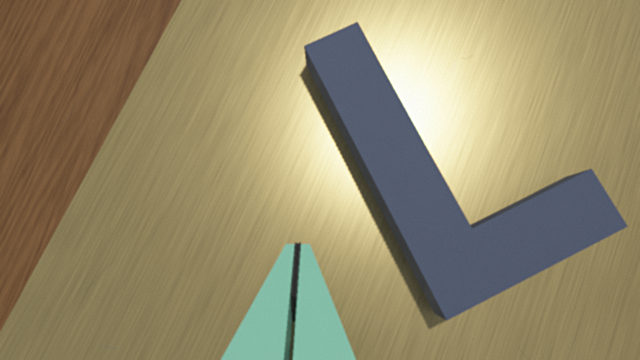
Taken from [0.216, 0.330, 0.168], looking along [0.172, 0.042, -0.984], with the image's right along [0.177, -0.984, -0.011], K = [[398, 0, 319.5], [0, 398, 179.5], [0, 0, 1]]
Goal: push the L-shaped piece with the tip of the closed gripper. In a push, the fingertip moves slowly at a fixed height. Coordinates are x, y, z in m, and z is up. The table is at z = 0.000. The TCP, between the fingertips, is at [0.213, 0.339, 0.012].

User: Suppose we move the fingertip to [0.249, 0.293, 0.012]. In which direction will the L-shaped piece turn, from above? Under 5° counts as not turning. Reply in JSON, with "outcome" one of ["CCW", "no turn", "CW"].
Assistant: {"outcome": "no turn"}

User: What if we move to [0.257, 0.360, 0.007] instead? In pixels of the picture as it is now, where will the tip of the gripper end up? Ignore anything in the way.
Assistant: [270, 139]

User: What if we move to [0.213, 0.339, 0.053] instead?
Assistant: [289, 255]
